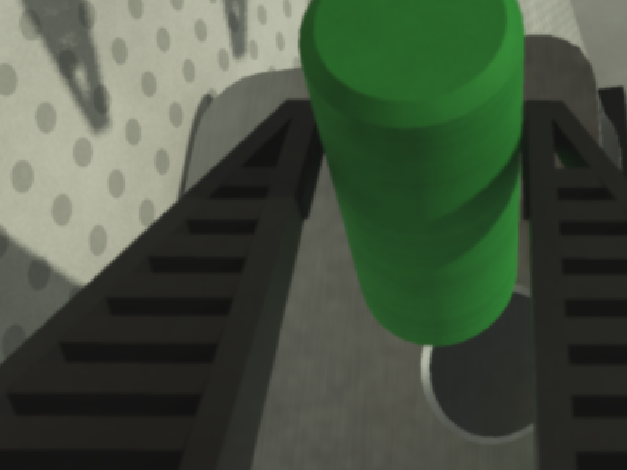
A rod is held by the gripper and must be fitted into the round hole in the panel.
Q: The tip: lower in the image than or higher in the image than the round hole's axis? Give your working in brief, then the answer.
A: Tip at (439, 271), round hole at (494, 359)
Gap along the axis ≈ 36.5 mm
Pushed straight in, it lands at (496, 332)
Its miss has a component of 26.8 px up in the image
Scale that way ≈ 5.5 px/mm
Offset = 26.8 / 5.5 = 4.9 mm
=> higher
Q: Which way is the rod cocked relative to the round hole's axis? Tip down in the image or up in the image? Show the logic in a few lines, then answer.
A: Tip at (439, 271)
50 mm back along its center line: (420, 102)
If it were straight, that would be at (315, 140)
The difference has a component of 32.9 px up in the image
At about 7.44 px/mm, that's 32.9 / 7.44 = 4.4 mm
Its tail end leans asin(4.4 / 50) = 5° that way, so its tip points down in the image
=> down
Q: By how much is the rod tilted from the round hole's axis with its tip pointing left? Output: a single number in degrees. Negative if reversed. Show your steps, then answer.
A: Tip at (439, 271)
50 mm back along its center line: (420, 102)
If it were straight, that would be at (315, 140)
The difference has a component of 97.0 px right
At about 7.73 px/mm, that's 97.0 / 7.73 = 12.5 mm
Its tail end leans asin(12.5 / 50) = 14° that way, so its tip points left
=> +14
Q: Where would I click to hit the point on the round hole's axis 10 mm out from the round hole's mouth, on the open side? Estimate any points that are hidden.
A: (480, 345)
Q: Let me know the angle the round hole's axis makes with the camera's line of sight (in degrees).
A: 20
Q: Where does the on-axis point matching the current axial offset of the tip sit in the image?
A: (435, 302)
